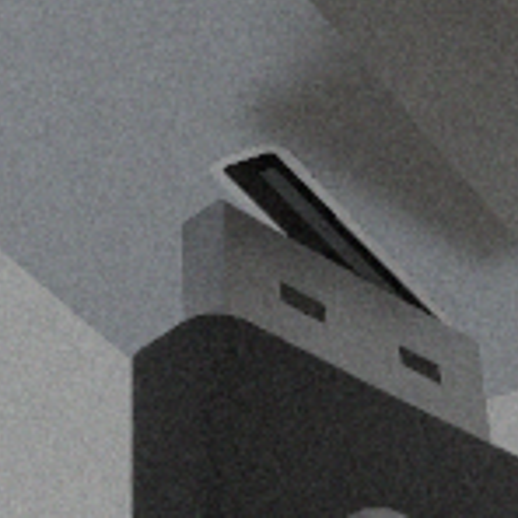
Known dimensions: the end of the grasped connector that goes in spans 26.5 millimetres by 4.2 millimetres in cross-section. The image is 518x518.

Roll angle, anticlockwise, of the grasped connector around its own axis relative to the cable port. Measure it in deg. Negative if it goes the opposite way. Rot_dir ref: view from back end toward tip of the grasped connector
15
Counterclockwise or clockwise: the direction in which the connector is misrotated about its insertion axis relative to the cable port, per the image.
counterclockwise
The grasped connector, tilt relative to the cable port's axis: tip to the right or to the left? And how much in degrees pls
Left, 4°
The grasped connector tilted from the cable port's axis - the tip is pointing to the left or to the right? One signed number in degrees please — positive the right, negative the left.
-4
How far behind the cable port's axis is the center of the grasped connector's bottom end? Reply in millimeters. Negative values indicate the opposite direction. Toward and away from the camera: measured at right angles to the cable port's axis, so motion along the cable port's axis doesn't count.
-4.6
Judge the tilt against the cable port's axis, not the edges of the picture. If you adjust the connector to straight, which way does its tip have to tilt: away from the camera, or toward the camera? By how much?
Toward the camera, 3 degrees
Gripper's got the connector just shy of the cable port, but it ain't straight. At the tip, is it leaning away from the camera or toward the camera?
Away
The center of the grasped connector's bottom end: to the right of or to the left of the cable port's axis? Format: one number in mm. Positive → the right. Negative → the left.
-0.2
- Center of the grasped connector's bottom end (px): (335, 286)
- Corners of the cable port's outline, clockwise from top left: (219, 167), (272, 149), (445, 325), (396, 340)
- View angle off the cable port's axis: 55°
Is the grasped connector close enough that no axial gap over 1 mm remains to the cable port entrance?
No
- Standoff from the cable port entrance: 6.3 mm
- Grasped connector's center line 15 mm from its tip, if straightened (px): (334, 466)
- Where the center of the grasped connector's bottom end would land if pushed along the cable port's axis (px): (336, 216)
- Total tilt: 5°
